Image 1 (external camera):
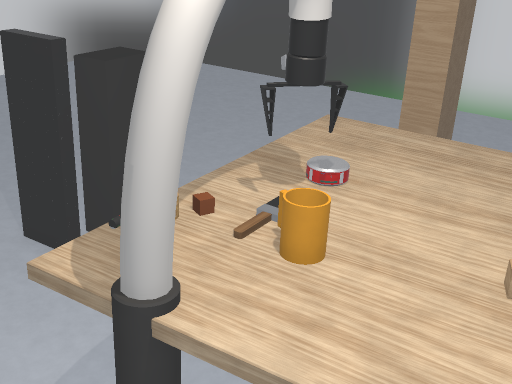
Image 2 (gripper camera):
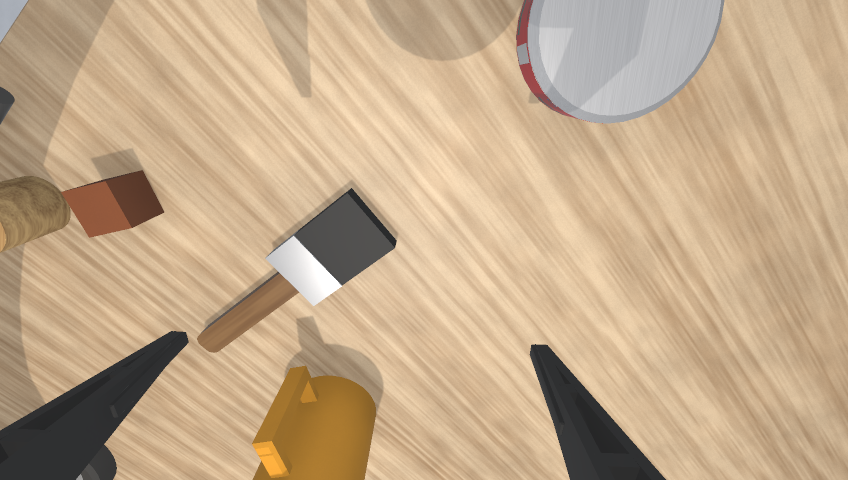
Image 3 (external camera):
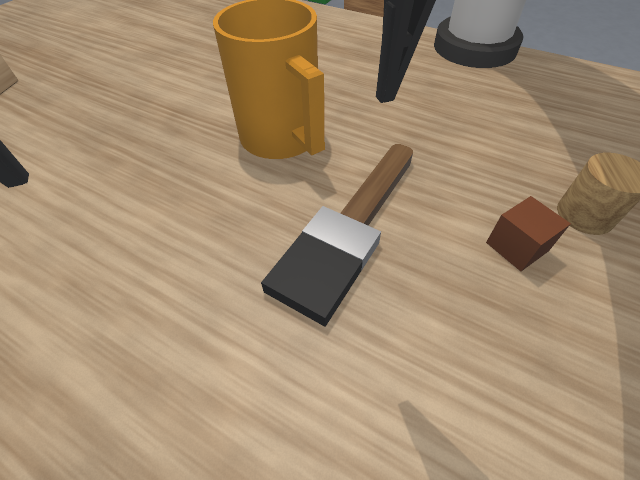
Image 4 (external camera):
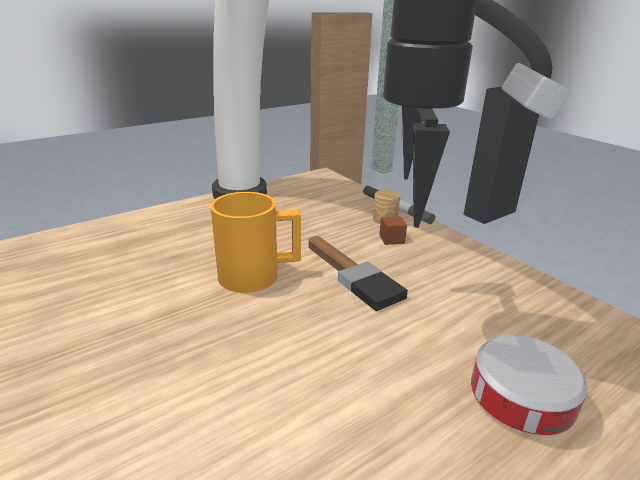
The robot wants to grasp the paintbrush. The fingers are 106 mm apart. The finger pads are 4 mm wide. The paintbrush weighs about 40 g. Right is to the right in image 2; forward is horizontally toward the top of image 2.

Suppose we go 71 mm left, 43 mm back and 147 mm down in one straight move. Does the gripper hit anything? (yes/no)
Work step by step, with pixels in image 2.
Path of the gripper's tip: [357, 343] to [303, 257]
Height above the table: 132 mm to -15 mm
After 153 mm, a finger hits the table at [384, 266].
Answer: yes
